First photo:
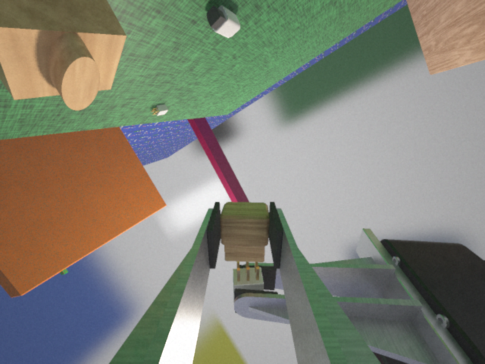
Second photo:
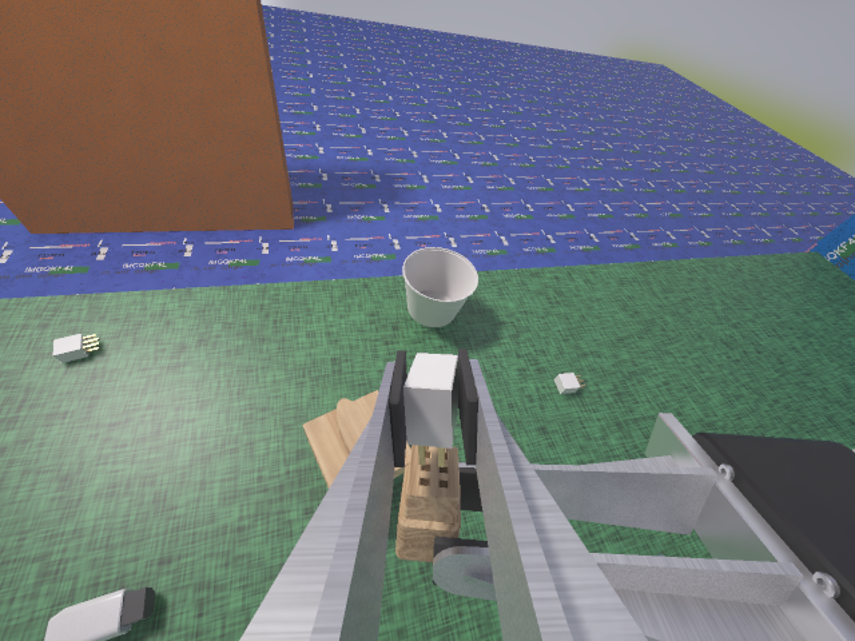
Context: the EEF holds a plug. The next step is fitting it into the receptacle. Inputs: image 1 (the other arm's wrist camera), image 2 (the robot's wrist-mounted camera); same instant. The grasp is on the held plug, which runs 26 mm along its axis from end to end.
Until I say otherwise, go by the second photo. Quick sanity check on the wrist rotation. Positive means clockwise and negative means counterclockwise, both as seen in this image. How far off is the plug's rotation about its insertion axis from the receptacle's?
7°
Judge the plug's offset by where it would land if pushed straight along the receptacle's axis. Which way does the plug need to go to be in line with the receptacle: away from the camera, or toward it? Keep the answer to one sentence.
It needs to go away from the camera.
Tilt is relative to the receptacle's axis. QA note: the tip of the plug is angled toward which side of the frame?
Right
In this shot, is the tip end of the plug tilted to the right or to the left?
It's tilted to the right.
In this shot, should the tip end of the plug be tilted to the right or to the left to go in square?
It should be tilted to the left.
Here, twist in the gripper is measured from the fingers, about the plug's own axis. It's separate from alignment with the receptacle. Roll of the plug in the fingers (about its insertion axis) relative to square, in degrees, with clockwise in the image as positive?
10°
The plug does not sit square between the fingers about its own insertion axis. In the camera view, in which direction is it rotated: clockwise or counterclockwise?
Clockwise
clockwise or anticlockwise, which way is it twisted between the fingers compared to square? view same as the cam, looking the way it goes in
clockwise
